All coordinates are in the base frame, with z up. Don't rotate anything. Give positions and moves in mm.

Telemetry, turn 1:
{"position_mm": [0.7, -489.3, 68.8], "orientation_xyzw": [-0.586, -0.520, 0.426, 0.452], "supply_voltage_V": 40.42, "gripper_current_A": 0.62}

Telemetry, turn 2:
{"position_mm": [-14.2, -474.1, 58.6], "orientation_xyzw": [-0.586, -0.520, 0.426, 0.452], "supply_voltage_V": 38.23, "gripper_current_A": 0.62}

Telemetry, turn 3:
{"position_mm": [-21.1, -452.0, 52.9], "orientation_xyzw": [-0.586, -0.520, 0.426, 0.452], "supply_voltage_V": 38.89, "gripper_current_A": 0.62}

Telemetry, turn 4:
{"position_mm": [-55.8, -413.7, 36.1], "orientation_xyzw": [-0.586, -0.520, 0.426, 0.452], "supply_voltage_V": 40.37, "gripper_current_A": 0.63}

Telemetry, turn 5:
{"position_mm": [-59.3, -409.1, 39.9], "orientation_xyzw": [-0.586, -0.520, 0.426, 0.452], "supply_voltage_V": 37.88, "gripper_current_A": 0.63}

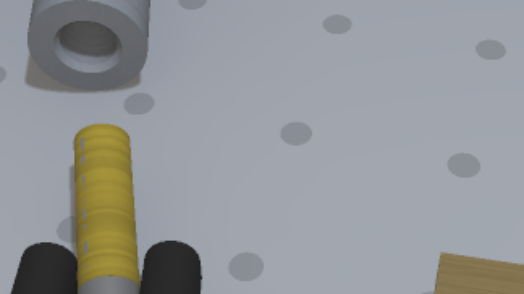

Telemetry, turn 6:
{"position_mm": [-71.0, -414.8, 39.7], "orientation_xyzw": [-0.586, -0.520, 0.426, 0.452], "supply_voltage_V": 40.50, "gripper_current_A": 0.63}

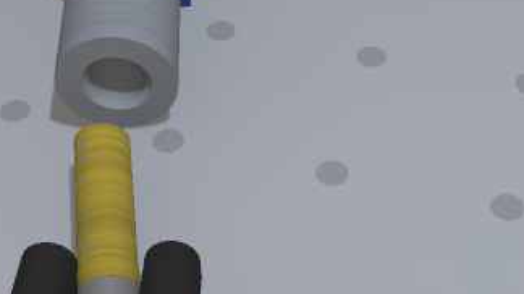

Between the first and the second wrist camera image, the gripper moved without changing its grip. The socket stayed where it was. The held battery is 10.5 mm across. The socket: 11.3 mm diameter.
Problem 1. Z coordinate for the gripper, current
39.7
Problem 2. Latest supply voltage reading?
40.50 V
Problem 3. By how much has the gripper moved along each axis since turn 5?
[-11.7, -5.7, -0.2]
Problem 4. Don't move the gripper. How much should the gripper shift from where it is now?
[0.0, 0.0, 0.0]
